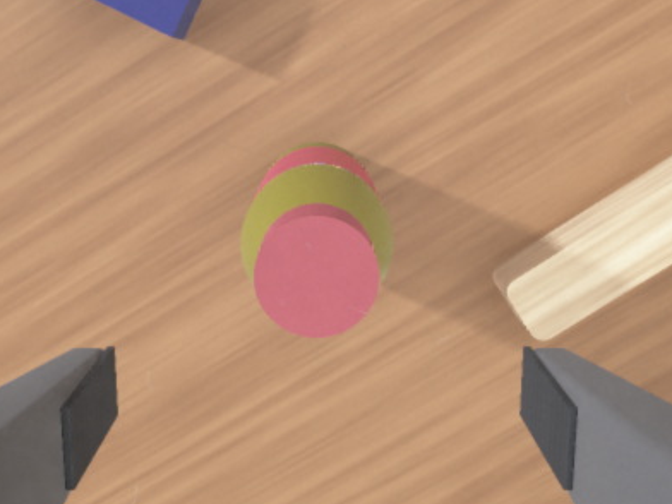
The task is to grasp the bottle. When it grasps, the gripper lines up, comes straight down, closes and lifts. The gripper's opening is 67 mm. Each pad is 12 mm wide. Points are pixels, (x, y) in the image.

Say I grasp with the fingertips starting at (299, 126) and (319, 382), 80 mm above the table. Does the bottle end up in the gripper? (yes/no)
yes
